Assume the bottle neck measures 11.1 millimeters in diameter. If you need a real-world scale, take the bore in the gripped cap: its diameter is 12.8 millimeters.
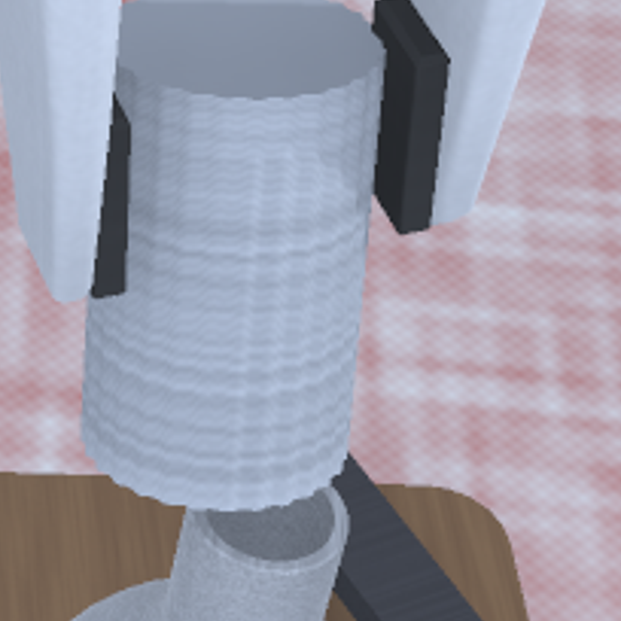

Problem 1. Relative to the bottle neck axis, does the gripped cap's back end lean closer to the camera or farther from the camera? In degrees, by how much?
Farther, 15°
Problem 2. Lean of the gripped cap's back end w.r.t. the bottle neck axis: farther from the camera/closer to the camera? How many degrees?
Farther, 15°
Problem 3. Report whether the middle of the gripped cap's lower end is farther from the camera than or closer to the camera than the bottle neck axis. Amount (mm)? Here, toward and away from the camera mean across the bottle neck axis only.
Farther, 1 mm
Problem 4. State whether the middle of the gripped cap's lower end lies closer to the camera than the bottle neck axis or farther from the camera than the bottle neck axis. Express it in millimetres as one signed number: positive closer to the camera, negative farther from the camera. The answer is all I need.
-1
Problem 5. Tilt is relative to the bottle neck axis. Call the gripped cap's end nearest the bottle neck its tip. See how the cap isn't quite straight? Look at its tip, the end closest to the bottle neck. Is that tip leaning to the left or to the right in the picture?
Right
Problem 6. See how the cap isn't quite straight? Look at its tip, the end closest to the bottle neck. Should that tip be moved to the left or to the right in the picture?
Left
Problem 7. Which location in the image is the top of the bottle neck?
[269, 511]
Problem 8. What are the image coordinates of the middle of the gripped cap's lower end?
[212, 439]
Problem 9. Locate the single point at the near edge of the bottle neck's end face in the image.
[255, 569]
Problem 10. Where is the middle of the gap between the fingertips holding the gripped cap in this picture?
[243, 233]
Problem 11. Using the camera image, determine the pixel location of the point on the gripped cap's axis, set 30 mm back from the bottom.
[241, 47]
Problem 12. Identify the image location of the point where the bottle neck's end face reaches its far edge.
[282, 455]
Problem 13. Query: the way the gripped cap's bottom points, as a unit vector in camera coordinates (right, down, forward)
[0.04, 0.88, 0.47]
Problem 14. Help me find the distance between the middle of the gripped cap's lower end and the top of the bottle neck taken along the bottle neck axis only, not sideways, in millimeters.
5 mm
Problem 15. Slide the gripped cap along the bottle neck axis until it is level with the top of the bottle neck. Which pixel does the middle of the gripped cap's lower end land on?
[202, 484]
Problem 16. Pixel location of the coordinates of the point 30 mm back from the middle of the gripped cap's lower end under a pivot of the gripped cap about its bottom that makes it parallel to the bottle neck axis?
[287, 120]
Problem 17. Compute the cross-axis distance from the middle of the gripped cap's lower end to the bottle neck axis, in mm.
5 mm
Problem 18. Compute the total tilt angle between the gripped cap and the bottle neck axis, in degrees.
16°
